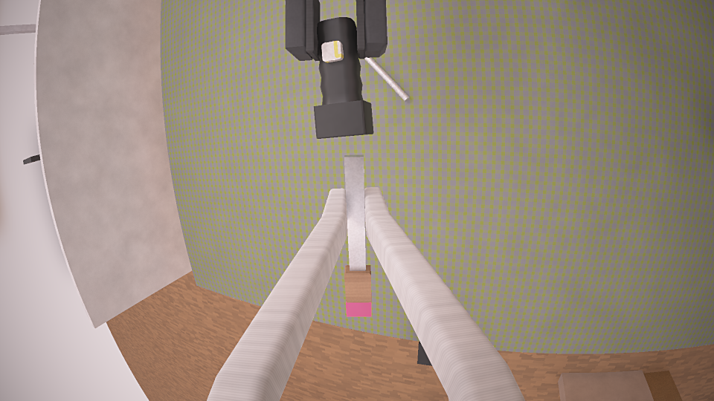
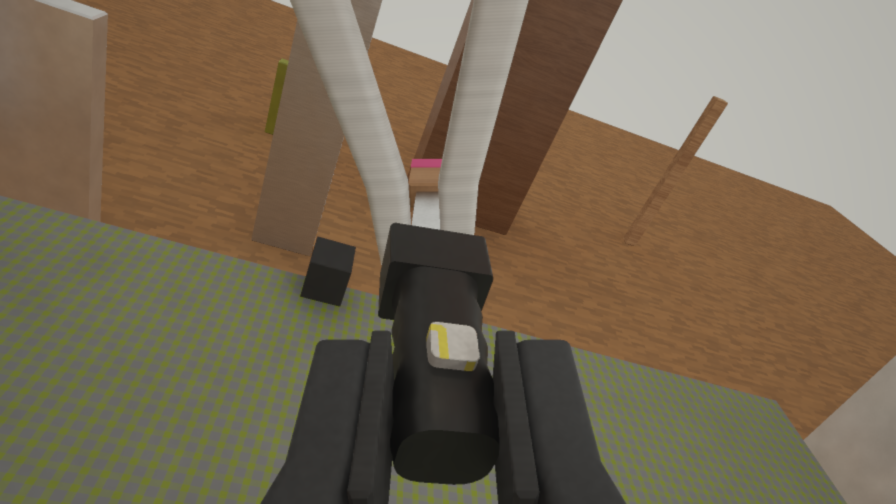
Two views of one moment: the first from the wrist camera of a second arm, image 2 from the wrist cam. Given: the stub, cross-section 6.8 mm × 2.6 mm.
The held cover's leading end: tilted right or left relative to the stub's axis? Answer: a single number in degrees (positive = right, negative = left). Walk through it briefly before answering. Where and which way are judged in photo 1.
Leading end at (345, 136)
30 mm back along its center line: (338, 45)
If it were straight, that would be at (342, 41)
The difference has a component of 4.8 px left
At about 3.22 px/mm, that's 4.8 / 3.22 = 1.5 mm
Its back end leans asin(1.5 / 30) = 3° that way, so its leading end points right
Final answer: 3
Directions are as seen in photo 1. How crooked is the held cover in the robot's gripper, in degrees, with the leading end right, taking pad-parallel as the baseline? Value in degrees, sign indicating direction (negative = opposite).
4
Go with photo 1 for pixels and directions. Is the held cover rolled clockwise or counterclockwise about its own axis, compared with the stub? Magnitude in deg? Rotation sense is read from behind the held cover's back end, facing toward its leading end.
13 deg clockwise
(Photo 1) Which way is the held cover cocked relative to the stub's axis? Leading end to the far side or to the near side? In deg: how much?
13 deg to the near side
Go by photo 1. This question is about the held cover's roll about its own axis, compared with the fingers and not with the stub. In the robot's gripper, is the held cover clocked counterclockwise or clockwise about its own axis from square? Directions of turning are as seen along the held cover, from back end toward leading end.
clockwise
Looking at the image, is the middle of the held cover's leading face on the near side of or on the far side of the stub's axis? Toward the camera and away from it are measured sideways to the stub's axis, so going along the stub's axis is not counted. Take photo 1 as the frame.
near side
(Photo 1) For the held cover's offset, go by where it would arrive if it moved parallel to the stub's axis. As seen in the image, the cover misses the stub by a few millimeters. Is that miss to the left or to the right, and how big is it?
To the left, 2.5 mm
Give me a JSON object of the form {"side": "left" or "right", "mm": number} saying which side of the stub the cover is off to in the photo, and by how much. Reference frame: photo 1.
{"side": "left", "mm": 2.5}
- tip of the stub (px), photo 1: (353, 155)
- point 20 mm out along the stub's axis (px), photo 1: (352, 99)
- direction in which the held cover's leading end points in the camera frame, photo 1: [0.08, 0.98, 0.20]
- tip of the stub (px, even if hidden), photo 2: (422, 278)
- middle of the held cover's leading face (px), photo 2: (431, 256)
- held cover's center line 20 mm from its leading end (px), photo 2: (438, 343)
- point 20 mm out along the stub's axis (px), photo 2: (418, 335)
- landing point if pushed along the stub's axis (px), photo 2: (432, 235)
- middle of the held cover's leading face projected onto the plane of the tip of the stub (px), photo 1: (347, 163)
